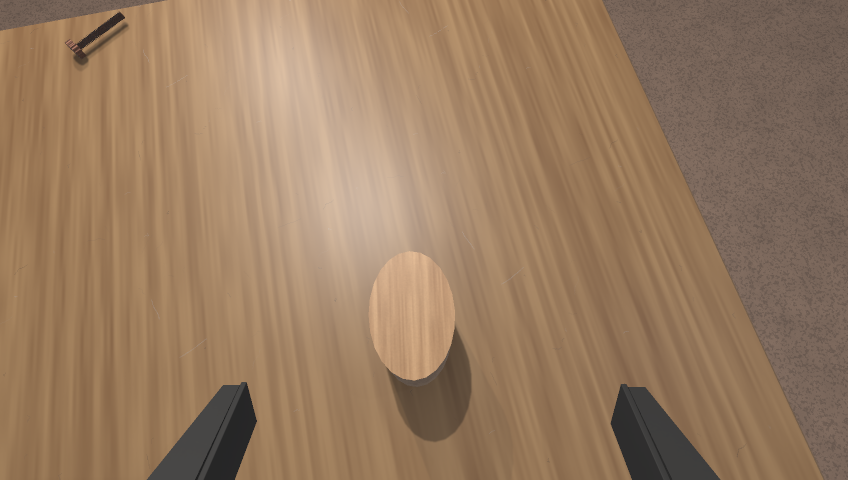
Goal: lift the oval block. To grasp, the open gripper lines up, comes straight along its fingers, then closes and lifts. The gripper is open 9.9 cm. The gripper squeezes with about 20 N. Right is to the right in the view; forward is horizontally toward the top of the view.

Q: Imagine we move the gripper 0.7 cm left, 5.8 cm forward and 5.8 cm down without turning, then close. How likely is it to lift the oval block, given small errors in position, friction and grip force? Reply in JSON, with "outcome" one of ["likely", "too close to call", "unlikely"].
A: {"outcome": "unlikely"}

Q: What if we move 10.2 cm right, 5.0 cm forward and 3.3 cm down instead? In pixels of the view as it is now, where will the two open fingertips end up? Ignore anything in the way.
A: (574, 263) and (846, 263)

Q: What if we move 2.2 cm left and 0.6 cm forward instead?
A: (178, 380) and (533, 381)

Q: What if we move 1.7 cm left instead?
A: (190, 401) and (551, 403)
